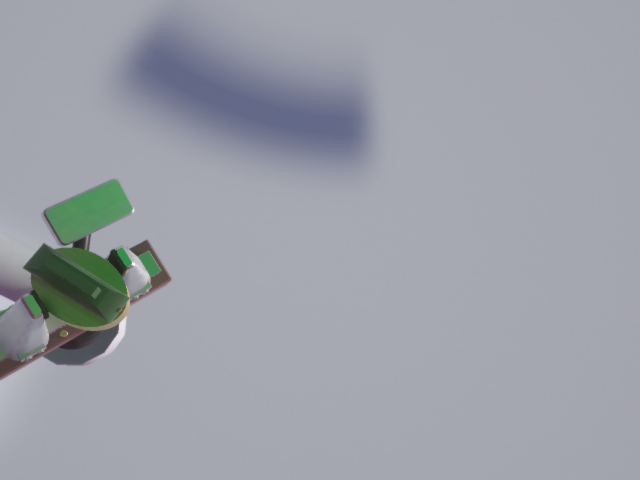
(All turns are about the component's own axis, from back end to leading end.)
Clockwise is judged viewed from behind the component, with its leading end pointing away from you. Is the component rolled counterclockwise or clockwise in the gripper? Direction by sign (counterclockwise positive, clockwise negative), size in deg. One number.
-23
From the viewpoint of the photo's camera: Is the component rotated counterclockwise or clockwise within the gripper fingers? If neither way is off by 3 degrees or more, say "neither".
counterclockwise
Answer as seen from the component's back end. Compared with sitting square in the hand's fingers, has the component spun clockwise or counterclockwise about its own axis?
clockwise
